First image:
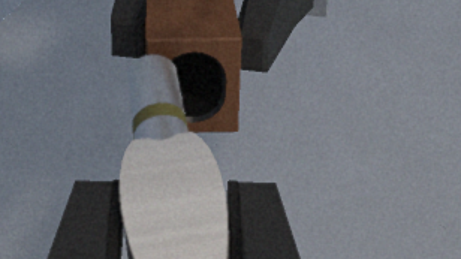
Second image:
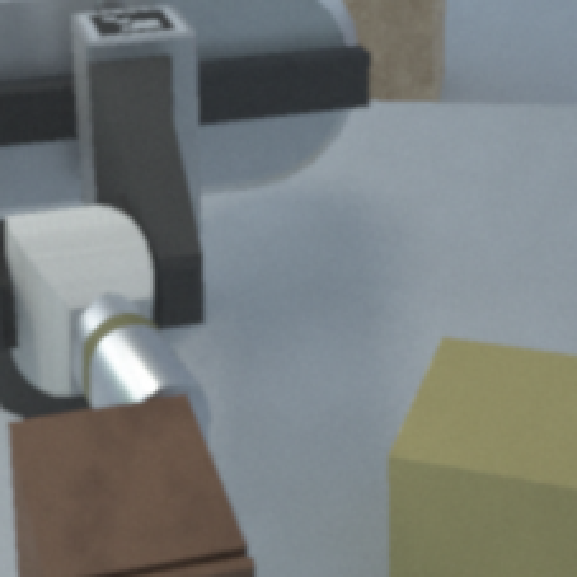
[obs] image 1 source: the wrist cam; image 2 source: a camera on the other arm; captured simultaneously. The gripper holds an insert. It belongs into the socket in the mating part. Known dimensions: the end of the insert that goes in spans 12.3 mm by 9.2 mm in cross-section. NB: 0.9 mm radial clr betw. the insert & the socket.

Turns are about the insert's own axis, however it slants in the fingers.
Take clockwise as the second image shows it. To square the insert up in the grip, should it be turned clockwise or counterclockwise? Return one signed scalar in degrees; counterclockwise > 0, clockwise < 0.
4
